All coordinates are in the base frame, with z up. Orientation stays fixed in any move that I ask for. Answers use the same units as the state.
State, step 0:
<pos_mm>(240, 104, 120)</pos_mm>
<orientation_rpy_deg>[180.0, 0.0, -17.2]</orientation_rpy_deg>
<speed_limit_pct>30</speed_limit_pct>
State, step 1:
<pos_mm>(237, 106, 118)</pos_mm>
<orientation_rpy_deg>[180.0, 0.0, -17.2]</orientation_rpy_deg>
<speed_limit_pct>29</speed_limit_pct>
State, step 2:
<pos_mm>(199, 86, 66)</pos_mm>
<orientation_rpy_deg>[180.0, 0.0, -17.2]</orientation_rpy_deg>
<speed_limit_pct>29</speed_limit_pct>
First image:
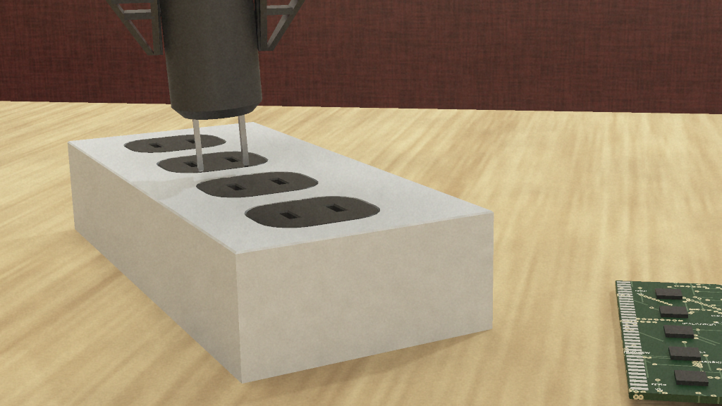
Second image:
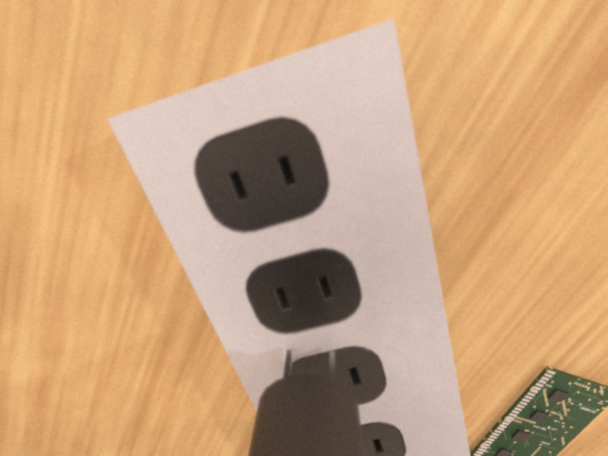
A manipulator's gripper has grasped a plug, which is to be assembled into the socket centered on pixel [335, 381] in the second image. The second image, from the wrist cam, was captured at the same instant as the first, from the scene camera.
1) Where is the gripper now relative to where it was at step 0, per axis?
(-41, -18, -54)

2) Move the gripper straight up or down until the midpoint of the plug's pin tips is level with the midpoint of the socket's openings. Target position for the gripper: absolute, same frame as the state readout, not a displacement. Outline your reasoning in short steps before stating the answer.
Now at (199, 86, 66)
Move by (0, 0, -3)
x: 199 + 0 = 199
y: 86 + 0 = 86
z: 66 - 3 = 63
Answer: (199, 86, 63)
